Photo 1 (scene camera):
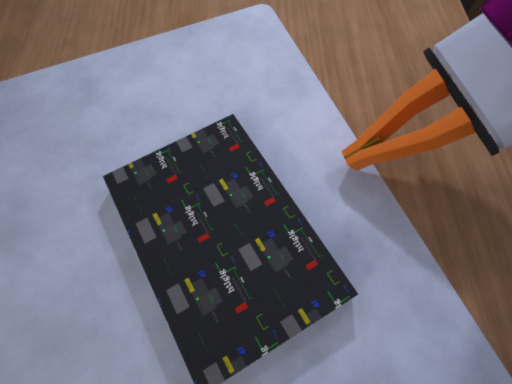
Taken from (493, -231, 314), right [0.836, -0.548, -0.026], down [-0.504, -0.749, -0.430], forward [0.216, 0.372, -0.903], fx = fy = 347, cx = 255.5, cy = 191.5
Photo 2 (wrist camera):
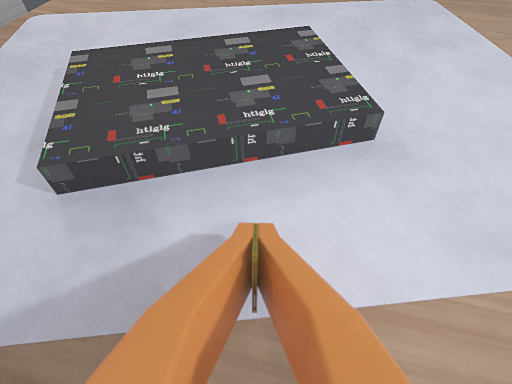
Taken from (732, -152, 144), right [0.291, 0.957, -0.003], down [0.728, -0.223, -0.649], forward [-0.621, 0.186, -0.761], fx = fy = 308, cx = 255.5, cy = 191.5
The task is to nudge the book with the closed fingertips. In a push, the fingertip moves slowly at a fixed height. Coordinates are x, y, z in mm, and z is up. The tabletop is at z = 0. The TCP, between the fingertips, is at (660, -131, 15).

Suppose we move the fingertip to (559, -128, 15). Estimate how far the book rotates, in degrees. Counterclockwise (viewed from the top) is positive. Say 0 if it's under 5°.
0

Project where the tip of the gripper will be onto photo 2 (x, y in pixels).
(216, 121)

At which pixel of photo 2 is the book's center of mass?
(210, 91)
